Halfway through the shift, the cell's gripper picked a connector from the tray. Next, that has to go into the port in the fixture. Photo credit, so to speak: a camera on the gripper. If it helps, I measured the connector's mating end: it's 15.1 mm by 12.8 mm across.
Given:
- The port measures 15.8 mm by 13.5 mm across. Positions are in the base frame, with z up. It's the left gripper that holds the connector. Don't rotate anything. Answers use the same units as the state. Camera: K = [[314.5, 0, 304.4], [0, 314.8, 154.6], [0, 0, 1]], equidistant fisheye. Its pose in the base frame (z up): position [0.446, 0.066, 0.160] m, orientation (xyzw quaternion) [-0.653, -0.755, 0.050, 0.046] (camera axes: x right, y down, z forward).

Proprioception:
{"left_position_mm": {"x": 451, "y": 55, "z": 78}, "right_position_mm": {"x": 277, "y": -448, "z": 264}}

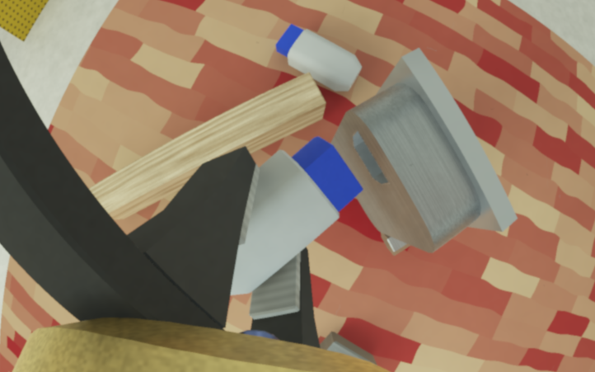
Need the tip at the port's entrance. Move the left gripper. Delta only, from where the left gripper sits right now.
{"x": -3, "y": 10, "z": -11}
